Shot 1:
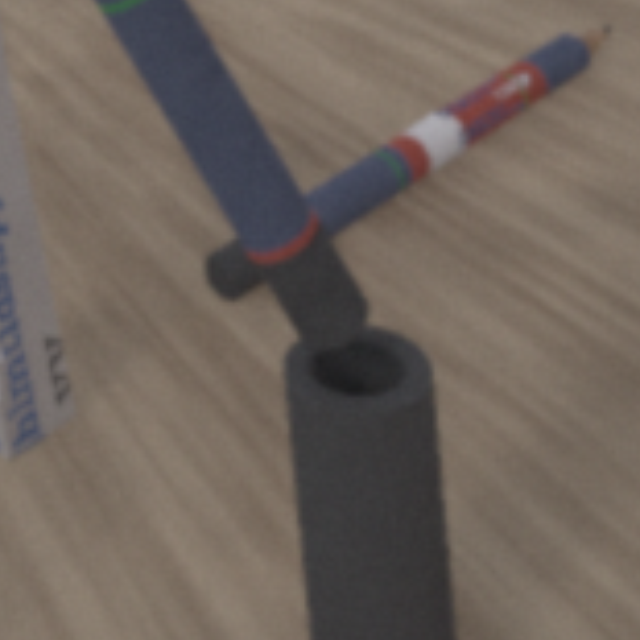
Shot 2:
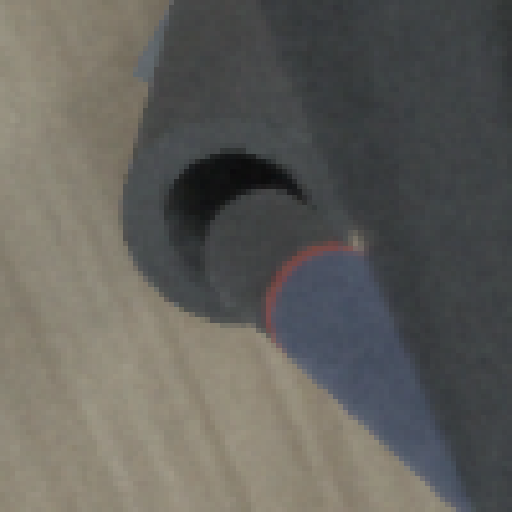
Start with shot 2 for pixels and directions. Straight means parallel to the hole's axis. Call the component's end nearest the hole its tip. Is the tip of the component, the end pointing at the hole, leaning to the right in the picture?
No
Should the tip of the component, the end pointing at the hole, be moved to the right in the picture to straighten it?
Yes
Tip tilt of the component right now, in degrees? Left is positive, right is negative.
+23.3°
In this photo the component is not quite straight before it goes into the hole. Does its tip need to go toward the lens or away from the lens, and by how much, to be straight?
Toward the lens, 6.7°
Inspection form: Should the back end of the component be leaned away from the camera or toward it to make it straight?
The back end should be leaned 6.7° away from the camera.
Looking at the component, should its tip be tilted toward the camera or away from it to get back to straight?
toward
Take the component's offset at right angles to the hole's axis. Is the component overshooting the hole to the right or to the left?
right
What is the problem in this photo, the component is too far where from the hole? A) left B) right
B
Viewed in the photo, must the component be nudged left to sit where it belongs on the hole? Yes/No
Yes
